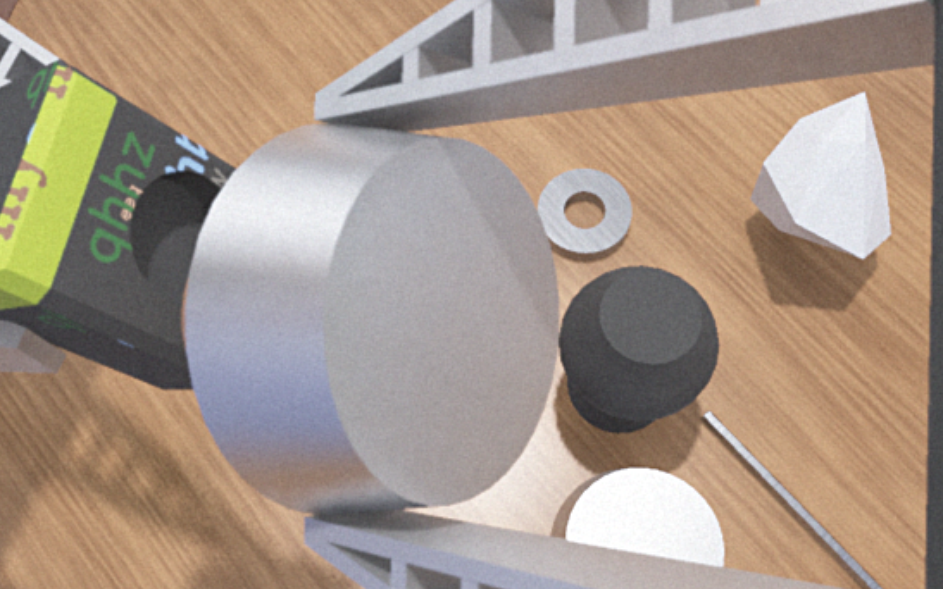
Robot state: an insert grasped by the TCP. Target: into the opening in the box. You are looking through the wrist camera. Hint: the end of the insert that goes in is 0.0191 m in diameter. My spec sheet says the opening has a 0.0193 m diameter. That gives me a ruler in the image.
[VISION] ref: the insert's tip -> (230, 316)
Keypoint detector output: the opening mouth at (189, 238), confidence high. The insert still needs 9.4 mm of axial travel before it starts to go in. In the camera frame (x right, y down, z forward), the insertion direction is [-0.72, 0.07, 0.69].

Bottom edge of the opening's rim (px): (200, 306)
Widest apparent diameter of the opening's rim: 138 px
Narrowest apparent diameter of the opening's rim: 112 px
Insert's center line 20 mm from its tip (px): (334, 318)
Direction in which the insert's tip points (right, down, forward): [-0.73, -0.01, 0.68]
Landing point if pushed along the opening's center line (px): (189, 320)
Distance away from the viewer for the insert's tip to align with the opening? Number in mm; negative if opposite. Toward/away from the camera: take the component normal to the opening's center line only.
2.3
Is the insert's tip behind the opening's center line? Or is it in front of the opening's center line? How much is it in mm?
2.3 mm in front
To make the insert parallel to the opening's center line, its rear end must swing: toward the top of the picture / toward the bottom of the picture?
Up
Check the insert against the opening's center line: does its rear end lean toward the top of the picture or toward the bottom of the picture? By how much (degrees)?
4° down
